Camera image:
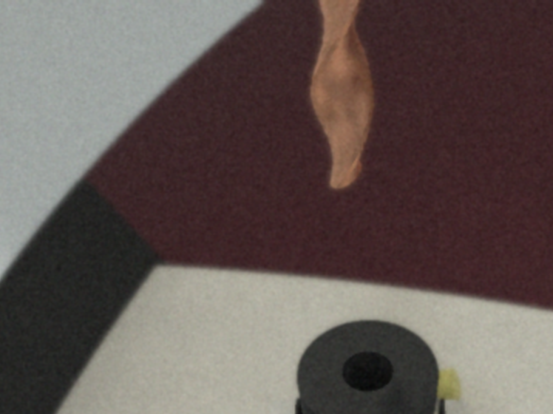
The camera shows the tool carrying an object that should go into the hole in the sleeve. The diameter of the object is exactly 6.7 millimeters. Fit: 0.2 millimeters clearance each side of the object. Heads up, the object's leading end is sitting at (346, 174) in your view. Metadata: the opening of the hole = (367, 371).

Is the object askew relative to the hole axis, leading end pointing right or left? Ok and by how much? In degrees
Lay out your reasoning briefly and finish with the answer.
Leading end at (346, 174)
20 mm back along its center line: (338, 14)
If it were straight, that would be at (338, 14)
The difference has a component of 0.0 px left
At about 10.22 px/mm, that's 0.0 / 10.22 = 0.0 mm
Its rear end leans asin(0.0 / 20) = 0° that way
Answer: 0°
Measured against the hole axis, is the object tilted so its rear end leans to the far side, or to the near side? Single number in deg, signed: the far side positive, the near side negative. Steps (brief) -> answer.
If it were straight, the object would be seen about 58° from end-on
It's seen about 58° from end-on
Its rear end leans 58 - 58 = 0°
Answer: 0
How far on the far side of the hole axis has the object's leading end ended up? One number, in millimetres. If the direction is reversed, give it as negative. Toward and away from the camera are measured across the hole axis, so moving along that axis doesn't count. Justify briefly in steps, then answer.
Leading end at (346, 174), hole at (367, 371)
Gap along the axis ≈ 25.6 mm
Pushed straight in, it lands at (353, 321)
Its miss has a component of 50.3 px to the far side
Scale that way ≈ 5.25 px/mm
Offset = 50.3 / 5.25 = 9.6 mm
Answer: +9.6
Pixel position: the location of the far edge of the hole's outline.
(366, 351)
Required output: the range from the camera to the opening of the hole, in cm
8.4 cm
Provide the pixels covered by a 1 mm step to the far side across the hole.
5.6
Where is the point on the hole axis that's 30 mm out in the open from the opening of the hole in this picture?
(361, 186)
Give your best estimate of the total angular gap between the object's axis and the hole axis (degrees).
0°
